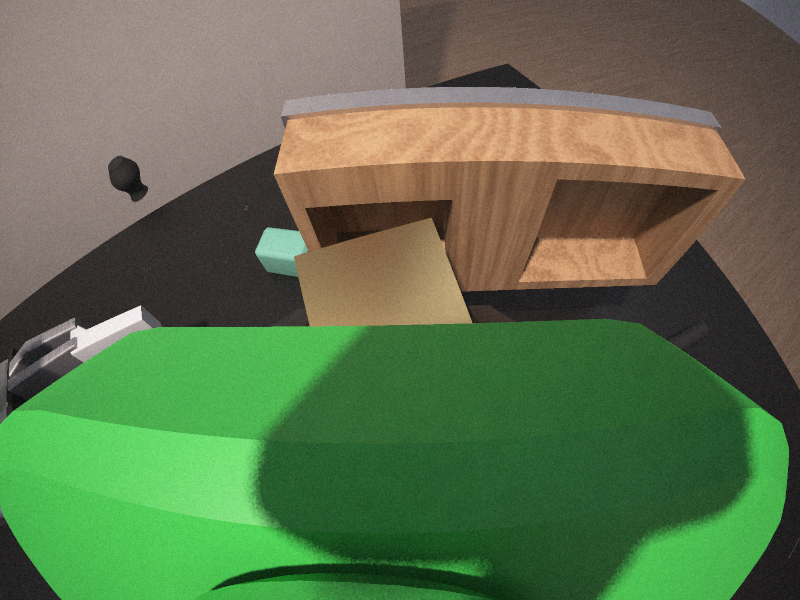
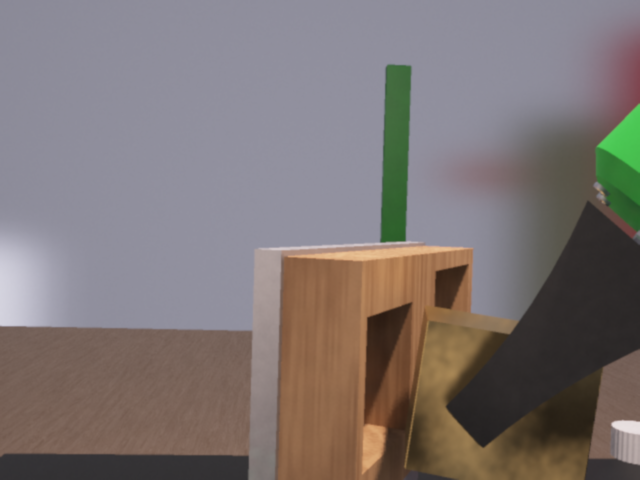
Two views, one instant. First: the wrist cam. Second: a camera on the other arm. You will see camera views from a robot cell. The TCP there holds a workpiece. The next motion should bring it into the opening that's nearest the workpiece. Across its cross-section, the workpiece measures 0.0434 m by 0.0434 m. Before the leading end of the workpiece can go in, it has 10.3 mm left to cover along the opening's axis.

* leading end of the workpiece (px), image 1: (368, 265)
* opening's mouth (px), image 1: (384, 244)
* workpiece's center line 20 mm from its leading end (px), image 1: (384, 317)
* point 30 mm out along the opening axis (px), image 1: (384, 319)
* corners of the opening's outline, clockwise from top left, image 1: (305, 208), (452, 199), (447, 273), (333, 278)
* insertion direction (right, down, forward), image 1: [-0.01, -0.90, 0.44]
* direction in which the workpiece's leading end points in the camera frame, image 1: [-0.30, -0.90, 0.32]
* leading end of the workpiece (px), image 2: (415, 378)
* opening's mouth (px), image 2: (389, 379)
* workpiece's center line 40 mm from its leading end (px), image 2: (543, 402)
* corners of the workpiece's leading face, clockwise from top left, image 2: (424, 305), (427, 320), (404, 468), (405, 426)
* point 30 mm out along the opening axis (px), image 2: (480, 391)
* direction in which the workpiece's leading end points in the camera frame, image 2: [-0.98, -0.15, 0.14]
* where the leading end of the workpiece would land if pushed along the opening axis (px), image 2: (384, 374)
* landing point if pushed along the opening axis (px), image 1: (369, 240)

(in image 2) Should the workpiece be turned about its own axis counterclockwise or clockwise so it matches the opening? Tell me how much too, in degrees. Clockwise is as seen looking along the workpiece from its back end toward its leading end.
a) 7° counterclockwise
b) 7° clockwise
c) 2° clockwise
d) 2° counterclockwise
d

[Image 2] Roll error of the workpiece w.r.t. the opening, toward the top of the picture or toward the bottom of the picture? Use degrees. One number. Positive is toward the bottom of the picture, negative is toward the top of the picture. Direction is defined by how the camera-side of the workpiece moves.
-2

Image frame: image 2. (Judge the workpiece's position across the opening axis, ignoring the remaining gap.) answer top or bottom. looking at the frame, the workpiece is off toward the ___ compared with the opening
top

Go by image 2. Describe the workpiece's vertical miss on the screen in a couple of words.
Too far up

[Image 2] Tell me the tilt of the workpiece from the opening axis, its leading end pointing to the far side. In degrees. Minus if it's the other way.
-17

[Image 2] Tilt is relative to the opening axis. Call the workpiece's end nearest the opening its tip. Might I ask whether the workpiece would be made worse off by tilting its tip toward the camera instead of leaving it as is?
Yes

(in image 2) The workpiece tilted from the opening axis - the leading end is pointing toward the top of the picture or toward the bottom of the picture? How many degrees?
up, 3°

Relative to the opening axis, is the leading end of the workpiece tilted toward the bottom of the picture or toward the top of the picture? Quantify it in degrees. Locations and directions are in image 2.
up, 3°

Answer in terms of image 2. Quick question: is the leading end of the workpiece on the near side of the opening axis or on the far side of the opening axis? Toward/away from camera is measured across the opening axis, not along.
near side

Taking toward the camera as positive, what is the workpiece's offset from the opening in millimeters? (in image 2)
5.8 mm

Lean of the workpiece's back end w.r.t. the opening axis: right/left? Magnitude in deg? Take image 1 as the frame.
right, 17°

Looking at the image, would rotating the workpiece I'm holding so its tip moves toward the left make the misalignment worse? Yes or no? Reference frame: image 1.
Yes
